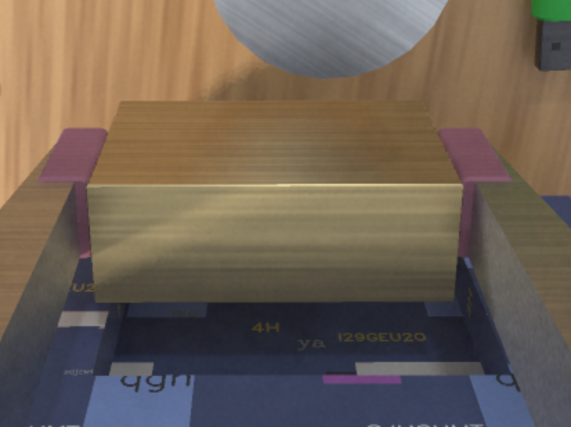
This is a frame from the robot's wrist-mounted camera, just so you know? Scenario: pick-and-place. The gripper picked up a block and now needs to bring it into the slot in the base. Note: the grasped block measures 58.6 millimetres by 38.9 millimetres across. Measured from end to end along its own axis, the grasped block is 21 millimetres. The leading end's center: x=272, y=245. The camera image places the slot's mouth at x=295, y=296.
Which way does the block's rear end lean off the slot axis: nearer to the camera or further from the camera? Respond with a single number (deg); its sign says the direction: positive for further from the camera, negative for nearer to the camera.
0

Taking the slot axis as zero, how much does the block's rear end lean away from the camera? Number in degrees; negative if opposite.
0

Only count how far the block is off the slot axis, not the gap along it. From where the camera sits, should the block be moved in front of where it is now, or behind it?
in front

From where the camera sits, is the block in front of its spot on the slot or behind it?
behind

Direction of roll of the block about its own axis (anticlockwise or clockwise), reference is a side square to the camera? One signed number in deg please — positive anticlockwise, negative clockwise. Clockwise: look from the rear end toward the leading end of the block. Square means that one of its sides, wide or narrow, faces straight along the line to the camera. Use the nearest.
1

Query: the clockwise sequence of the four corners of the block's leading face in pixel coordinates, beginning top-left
x=125, y=199, x=415, y=198, x=453, y=302, x=95, y=303

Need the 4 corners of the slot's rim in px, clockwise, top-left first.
x=128, y=236, x=454, y=235, x=511, y=374, x=91, y=375

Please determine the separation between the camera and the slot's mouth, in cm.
17.3 cm

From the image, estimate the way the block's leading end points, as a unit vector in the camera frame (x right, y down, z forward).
[0.00, 0.93, 0.36]

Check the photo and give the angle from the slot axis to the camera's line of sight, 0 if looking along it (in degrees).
58 deg

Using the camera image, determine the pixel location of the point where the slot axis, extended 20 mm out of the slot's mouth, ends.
x=297, y=195

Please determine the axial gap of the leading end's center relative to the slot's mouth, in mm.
6.9 mm

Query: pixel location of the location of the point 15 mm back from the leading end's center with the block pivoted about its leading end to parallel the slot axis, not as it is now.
x=272, y=170

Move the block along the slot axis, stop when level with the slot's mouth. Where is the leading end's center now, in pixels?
x=272, y=278

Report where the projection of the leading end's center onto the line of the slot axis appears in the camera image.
x=296, y=263
